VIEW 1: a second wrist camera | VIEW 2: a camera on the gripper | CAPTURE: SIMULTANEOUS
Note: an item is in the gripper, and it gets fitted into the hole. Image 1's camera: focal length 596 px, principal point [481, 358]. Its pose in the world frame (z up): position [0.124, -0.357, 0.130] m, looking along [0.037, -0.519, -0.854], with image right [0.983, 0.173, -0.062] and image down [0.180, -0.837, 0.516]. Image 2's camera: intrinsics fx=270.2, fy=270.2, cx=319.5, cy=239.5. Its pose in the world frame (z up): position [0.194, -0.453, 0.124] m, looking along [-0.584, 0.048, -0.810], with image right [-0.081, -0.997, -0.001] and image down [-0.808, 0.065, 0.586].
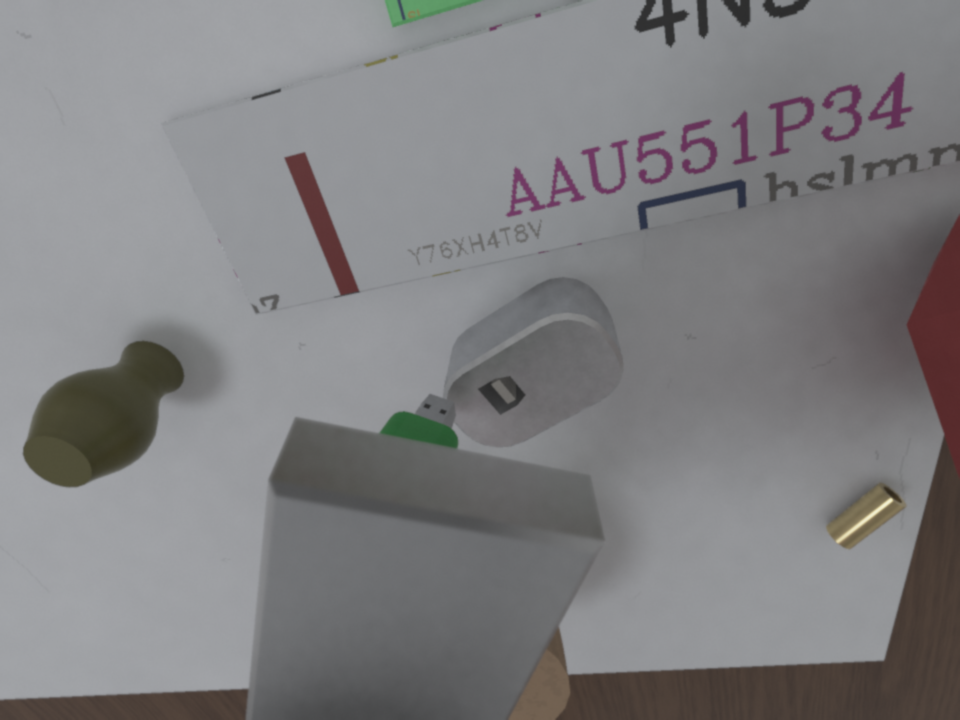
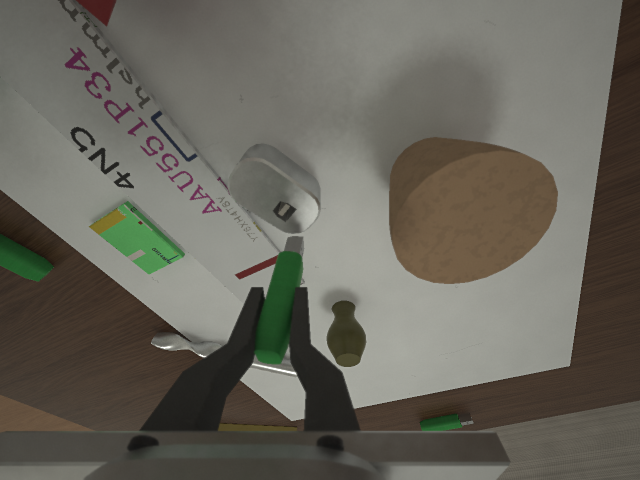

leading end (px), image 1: [438, 411]
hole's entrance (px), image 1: [503, 393]
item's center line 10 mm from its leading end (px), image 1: [425, 433]
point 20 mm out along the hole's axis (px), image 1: [500, 452]
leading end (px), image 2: [296, 241]
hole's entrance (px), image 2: [283, 211]
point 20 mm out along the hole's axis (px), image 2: [278, 236]
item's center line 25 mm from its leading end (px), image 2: [285, 287]
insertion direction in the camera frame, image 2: [0.00, -0.59, 0.81]
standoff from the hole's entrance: 5.2 mm
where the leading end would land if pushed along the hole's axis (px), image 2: [296, 235]
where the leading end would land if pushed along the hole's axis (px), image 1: [441, 397]
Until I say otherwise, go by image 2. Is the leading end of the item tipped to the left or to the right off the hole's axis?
right
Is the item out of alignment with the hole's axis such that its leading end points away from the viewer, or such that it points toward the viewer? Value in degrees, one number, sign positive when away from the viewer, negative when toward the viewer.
-11
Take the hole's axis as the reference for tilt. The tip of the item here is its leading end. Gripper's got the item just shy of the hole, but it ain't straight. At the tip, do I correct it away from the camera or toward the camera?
Away
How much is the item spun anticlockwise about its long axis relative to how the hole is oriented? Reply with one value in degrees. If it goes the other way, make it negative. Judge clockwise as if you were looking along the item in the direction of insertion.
39
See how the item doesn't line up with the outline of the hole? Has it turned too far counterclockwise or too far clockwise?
counterclockwise
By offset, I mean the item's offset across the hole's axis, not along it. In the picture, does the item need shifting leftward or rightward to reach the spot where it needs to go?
It needs shifting leftward.
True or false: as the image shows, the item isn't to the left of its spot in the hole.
True
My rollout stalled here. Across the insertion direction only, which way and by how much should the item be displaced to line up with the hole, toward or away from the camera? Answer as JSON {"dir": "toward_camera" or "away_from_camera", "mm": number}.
{"dir": "toward_camera", "mm": 11.9}
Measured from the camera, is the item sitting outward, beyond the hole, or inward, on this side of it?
Outward
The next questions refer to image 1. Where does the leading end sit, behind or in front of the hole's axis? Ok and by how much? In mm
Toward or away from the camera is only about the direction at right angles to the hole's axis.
3.3 mm behind
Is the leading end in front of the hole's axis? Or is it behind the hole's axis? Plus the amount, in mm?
3.3 mm behind
